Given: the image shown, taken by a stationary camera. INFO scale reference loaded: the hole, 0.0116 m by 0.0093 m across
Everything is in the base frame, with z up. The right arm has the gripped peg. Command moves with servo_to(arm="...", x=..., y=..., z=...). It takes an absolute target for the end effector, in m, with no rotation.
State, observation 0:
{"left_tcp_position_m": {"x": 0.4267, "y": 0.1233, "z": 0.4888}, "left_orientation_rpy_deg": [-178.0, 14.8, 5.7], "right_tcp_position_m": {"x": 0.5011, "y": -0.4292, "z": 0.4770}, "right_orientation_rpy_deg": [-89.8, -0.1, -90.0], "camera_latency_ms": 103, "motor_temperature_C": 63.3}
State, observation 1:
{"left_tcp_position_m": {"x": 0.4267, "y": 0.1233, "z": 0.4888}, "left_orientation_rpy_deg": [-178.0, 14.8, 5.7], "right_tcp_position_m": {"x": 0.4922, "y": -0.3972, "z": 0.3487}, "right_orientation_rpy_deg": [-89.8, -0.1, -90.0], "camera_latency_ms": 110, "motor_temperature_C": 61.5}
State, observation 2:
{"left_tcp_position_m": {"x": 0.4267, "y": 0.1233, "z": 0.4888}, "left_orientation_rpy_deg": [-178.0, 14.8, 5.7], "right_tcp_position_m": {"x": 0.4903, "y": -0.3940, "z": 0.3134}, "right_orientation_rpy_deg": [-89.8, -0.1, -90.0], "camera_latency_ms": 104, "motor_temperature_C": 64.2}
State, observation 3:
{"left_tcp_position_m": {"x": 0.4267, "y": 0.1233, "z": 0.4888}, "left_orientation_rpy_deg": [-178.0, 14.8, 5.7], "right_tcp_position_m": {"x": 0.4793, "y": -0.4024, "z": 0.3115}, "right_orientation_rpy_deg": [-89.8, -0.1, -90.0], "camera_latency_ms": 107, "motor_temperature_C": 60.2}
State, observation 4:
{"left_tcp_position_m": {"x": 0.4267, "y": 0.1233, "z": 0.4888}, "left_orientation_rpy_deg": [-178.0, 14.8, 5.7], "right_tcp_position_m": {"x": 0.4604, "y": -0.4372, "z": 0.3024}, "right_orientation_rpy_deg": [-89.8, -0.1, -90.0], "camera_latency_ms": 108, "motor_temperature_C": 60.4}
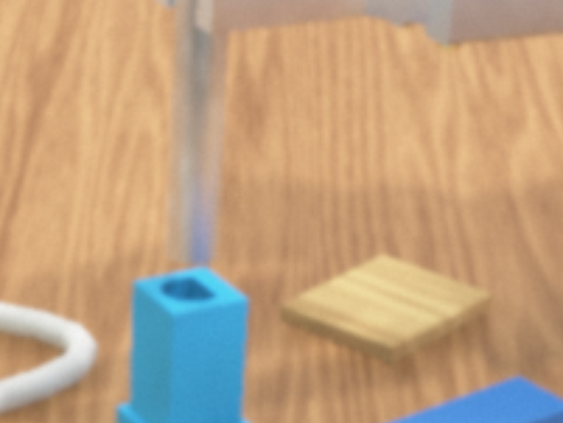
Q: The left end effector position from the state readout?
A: {"x": 0.4267, "y": 0.1233, "z": 0.4888}
